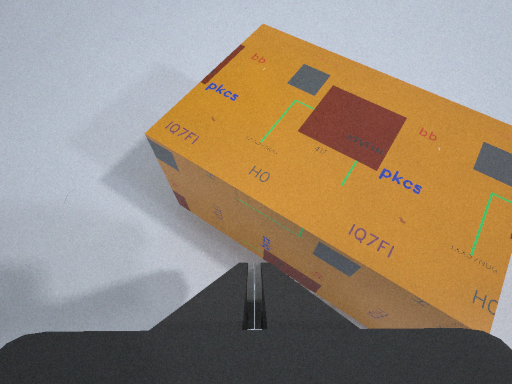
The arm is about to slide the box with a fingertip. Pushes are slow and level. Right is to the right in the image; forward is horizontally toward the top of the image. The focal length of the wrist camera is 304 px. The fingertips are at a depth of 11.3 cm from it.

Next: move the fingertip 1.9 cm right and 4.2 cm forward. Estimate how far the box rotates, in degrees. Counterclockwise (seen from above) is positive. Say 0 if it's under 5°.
-6
